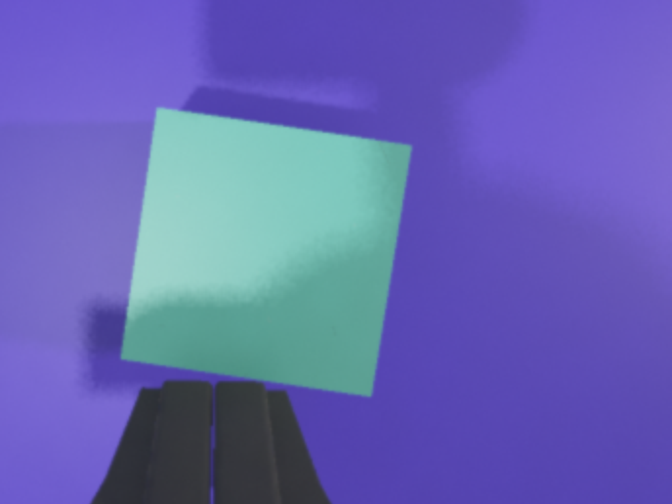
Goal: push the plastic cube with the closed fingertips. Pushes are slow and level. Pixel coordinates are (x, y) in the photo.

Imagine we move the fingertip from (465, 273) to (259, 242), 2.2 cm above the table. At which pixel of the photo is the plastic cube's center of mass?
(258, 239)

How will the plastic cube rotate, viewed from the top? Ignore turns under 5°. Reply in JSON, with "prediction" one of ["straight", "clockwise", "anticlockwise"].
{"prediction": "straight"}
